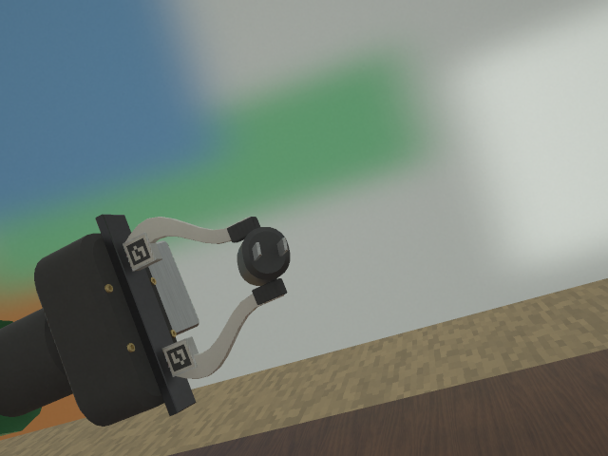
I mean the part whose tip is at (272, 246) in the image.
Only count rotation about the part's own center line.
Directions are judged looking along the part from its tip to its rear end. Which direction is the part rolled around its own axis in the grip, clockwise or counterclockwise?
Clockwise

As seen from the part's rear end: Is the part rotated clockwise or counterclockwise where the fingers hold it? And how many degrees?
11° counterclockwise
